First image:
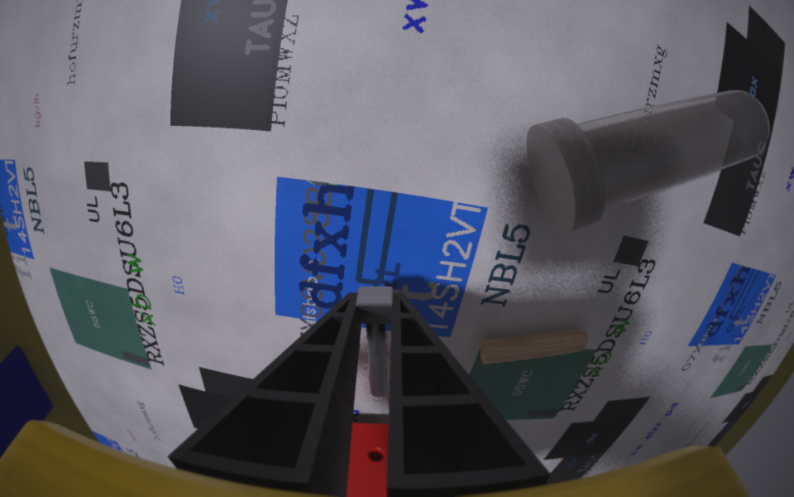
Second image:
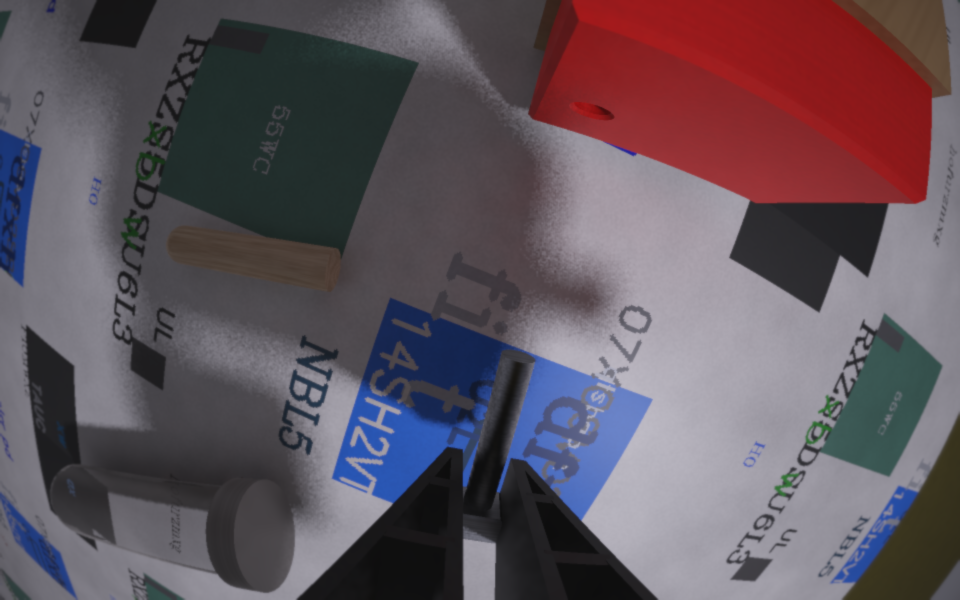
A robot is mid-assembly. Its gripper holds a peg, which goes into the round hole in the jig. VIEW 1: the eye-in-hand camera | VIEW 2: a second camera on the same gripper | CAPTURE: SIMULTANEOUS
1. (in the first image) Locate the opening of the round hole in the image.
(376,454)
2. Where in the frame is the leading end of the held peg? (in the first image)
(378,390)
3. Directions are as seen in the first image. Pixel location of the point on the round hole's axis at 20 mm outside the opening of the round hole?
(376,427)
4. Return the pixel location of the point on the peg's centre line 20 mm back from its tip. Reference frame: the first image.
(376,345)
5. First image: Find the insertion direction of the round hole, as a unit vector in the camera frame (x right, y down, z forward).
[-0.04, 0.90, 0.44]
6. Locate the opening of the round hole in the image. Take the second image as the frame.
(591,111)
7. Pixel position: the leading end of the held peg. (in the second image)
(518,356)
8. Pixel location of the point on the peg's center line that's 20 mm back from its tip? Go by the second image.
(491,456)
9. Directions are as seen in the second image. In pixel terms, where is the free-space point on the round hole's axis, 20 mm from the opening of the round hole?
(560,229)
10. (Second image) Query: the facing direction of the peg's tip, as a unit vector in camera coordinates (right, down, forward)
[0.22, -0.95, -0.22]
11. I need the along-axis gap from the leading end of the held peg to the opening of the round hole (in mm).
41.6
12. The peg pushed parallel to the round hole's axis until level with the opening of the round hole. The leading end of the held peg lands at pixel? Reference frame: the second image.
(587,109)
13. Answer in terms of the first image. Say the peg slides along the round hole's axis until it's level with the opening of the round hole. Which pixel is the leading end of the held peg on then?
(378,454)
